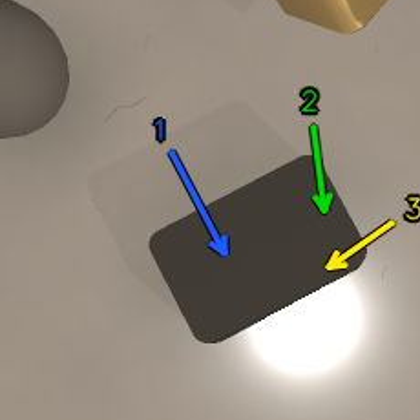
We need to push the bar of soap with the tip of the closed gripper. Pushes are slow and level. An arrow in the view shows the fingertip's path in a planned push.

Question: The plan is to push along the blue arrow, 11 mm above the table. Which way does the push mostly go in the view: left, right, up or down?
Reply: down

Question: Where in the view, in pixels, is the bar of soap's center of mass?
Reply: (260, 251)

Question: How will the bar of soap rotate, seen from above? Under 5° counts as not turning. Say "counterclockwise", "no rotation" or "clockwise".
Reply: counterclockwise
